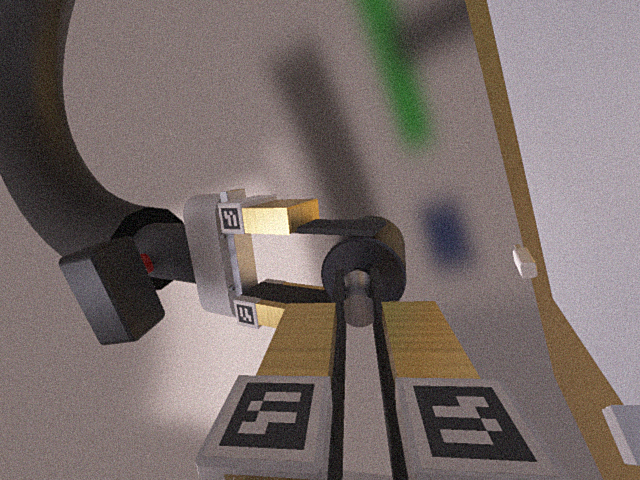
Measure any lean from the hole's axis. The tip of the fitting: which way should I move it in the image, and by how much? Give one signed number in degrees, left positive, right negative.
-8°

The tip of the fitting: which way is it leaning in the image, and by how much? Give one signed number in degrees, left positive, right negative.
8°

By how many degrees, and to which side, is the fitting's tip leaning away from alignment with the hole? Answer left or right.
8 degrees, left

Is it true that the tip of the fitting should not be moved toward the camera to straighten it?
No
